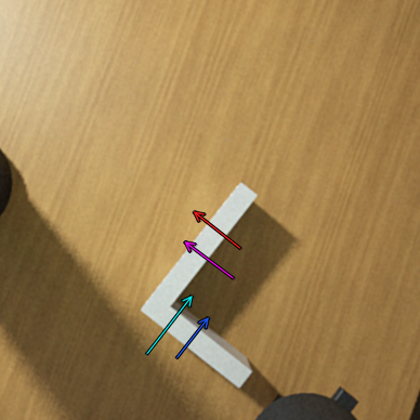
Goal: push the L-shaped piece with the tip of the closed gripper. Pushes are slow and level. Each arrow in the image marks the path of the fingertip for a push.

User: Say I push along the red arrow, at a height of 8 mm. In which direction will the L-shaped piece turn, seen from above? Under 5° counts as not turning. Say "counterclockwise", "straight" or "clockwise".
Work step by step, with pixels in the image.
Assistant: The push goes from (240, 248) to (194, 212).
In the image, it goes mostly left.
The center of mass is at (200, 286).
The push's line passes above the center of mass.
Pushing left, above the center of mass, turns it counterclockwise.
Answer: counterclockwise
